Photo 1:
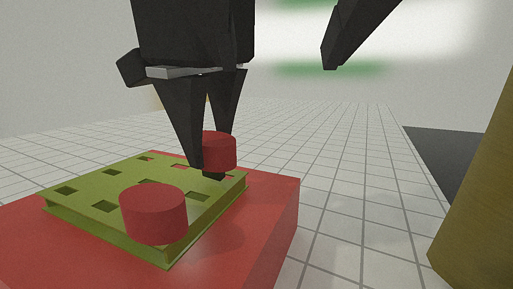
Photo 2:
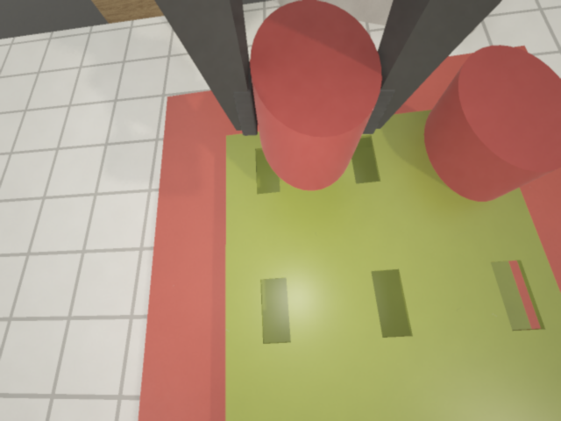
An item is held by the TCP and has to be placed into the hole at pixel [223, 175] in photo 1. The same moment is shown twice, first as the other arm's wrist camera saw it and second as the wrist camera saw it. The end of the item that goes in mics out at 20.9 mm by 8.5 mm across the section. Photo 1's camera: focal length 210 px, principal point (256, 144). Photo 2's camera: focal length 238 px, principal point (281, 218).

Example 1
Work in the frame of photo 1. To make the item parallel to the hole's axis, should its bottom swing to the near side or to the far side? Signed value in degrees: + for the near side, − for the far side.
7

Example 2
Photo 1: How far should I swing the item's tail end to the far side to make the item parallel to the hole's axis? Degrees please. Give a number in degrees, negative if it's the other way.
7

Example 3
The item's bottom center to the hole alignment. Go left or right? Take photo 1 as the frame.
right

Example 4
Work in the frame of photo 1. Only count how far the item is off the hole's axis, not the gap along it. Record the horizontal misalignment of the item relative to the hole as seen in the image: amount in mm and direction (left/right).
9 mm left

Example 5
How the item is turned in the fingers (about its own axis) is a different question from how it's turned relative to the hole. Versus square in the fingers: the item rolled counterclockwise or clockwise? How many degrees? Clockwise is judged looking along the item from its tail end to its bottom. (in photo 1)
counterclockwise, 2°

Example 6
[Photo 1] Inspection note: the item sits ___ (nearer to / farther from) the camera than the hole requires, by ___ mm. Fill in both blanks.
Nearer to, 13 mm

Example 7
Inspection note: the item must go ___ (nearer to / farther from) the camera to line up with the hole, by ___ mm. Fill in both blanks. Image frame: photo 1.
Farther from, 13 mm
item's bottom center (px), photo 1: (213, 176)
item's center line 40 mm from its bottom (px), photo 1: (210, 138)
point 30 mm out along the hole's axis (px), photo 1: (221, 148)
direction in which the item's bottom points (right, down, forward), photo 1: [-0.02, 0.90, 0.43]
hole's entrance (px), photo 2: (267, 169)
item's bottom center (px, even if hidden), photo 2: (302, 156)
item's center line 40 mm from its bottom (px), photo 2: (314, 62)
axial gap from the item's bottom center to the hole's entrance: 7 mm
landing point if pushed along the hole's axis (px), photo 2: (302, 165)
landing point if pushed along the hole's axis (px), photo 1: (214, 182)
